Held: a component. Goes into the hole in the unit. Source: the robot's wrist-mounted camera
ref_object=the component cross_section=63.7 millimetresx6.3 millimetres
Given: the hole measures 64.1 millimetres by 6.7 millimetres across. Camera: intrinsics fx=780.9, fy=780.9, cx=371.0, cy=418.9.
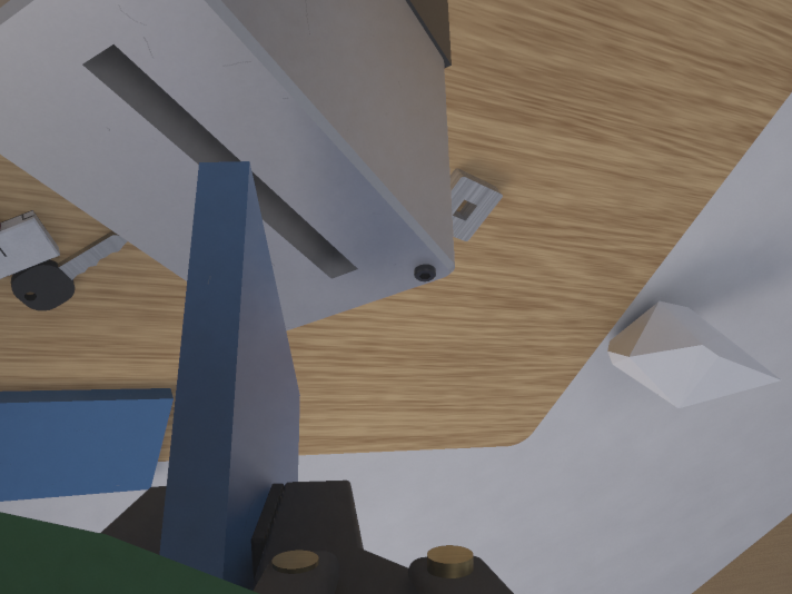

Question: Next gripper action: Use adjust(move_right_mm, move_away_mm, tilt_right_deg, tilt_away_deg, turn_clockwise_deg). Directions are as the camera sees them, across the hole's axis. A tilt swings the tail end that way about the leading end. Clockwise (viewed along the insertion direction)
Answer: adjust(-4.4, 1.4, -1, 1, -31)
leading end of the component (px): [261, 304]
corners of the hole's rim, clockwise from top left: [81, 64], [113, 44], [358, 269], [331, 278]
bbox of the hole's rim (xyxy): [81, 44, 358, 278]
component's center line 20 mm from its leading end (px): [255, 416]
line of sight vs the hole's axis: 50°
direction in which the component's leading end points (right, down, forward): [-0.02, -0.90, 0.43]
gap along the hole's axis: 25.0 mm
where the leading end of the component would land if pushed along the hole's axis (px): [269, 182]
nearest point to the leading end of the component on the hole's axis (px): [233, 306]
